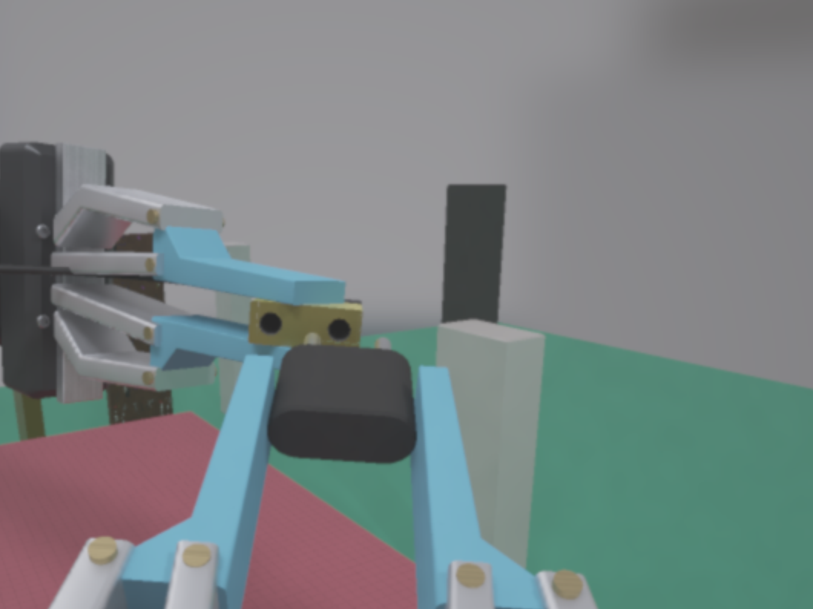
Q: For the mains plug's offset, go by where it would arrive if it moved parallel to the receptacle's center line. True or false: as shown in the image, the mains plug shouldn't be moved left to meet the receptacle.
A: False

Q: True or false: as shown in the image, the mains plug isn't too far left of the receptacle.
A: True

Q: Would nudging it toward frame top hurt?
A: No

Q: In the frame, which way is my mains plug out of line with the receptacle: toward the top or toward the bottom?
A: bottom

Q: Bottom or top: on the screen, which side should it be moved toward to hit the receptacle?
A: top

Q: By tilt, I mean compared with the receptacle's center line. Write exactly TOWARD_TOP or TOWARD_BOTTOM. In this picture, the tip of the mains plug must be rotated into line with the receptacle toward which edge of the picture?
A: TOWARD_BOTTOM

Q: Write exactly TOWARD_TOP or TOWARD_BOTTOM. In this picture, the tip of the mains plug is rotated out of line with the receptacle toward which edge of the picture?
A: TOWARD_TOP

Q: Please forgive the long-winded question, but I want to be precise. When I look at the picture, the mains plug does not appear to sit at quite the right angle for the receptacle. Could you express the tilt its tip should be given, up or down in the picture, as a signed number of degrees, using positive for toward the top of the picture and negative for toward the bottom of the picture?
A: -19°
